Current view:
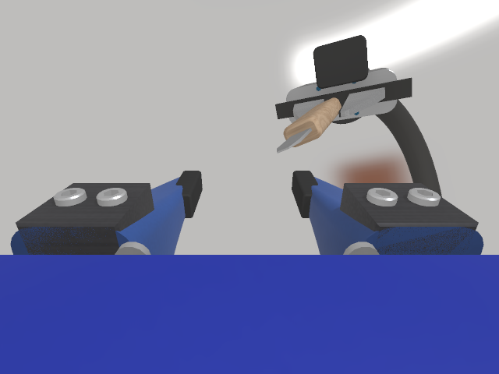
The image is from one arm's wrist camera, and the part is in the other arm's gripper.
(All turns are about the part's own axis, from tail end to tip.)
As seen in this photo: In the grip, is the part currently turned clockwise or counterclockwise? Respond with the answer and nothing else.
counterclockwise

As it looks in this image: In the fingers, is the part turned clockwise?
no
